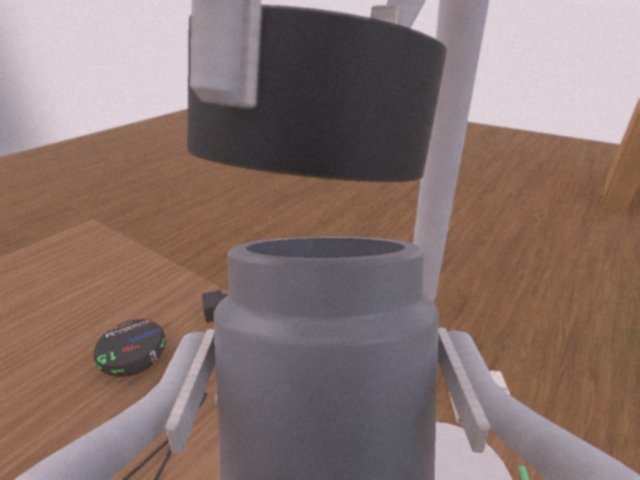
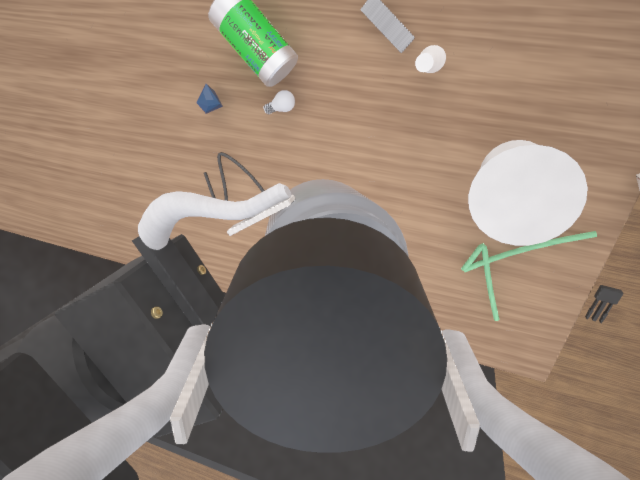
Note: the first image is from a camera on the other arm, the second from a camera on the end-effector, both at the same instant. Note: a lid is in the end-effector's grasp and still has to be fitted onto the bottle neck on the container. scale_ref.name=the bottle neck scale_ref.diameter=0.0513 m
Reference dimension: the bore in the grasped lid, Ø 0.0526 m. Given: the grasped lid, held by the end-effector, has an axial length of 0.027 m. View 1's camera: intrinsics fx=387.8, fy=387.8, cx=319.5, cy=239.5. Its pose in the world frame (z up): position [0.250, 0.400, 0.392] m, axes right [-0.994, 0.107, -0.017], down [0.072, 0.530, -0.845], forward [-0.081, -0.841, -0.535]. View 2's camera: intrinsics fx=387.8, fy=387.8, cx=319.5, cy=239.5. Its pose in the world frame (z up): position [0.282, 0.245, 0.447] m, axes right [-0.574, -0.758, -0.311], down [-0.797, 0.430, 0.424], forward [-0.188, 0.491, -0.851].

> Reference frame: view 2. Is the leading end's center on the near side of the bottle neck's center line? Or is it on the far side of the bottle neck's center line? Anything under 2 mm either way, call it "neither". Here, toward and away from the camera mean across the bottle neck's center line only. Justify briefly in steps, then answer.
View 2: leading end at (325, 305), bottle neck at (340, 282)
View 1: leading end at (307, 161), bottle neck at (325, 245)
Let g be the gap along the axis, d the offset away from view 2's camera, and s the offset to the right in view 2
s ≈ -6.9 mm
In view 2 it looks 4.9 mm out along the axis: 0.36 g + 0.93 d + 0.06 s = 4.9
In view 1 it looks 21.0 mm out along the axis: 0.99 g - 0.03 d + 0.12 s = 21.0
Solving: g = 22.0 mm, d = -2.8 mm
Final answer: Near side
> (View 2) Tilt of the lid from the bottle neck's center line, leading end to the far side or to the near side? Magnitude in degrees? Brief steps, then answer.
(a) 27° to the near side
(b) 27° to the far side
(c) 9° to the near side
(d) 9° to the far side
Leading end at (325, 305)
20 mm back along its center line: (325, 352)
If it were straight, that would be at (333, 338)
The difference has a component of 11.6 px to the far side
At about 3.65 px/mm, that's 11.6 / 3.65 = 3.2 mm
Its rear end leans asin(3.2 / 20) = 9° that way, so its leading end points to the near side
Final answer: c
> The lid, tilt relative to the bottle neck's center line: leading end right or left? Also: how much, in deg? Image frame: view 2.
9° right
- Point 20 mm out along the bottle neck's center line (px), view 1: (324, 170)
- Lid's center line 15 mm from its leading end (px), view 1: (313, 96)
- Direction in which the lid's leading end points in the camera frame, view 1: [-0.11, 0.95, 0.29]
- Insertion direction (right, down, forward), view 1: [0.01, 0.99, 0.11]
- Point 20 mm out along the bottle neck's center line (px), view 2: (349, 304)
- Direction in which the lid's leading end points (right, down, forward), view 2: [0.02, -0.42, 0.91]
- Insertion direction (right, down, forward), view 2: [-0.08, -0.24, 0.97]
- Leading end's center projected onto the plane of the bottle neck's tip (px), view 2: (319, 280)
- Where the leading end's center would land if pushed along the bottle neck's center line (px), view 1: (308, 248)
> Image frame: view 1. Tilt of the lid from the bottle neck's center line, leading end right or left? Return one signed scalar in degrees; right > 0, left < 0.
-7
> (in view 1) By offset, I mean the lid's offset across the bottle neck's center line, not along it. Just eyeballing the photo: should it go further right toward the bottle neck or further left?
It should go further right.
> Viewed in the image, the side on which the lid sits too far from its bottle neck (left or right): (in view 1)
Left
